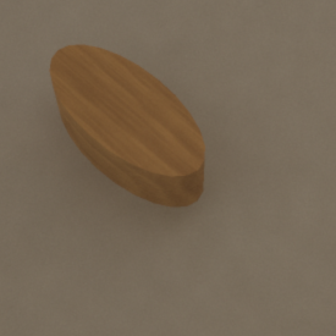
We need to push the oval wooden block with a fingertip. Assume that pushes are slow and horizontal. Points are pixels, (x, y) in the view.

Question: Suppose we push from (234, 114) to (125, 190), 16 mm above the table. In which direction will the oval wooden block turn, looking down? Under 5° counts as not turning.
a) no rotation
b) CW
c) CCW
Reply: b
